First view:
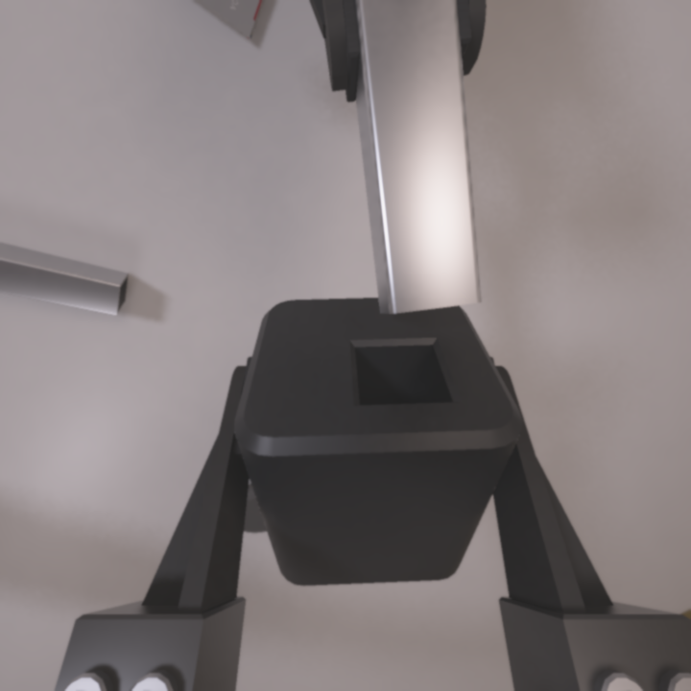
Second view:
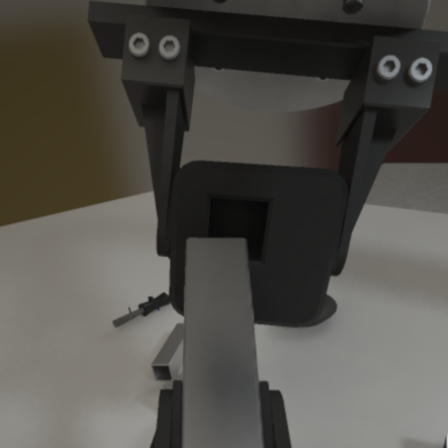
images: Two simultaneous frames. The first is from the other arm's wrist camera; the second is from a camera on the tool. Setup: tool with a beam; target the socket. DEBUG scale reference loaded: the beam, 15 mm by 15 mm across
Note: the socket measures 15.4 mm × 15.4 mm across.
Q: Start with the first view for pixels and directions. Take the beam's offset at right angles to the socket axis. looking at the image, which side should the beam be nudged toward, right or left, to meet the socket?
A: left
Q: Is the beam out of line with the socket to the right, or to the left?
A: right
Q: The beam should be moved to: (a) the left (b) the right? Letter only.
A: a
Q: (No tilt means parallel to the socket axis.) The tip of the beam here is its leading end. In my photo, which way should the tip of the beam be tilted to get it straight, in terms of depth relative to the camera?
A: Away from the camera
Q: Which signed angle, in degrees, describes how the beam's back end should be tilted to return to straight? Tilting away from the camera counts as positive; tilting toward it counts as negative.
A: -30°
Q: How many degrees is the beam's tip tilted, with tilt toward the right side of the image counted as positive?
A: 13°
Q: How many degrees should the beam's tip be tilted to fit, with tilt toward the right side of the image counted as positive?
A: -13°
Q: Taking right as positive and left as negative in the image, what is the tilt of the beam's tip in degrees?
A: 13°
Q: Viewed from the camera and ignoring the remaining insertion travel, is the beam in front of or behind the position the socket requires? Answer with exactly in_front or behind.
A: behind
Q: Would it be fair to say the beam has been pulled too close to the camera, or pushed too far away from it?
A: pushed
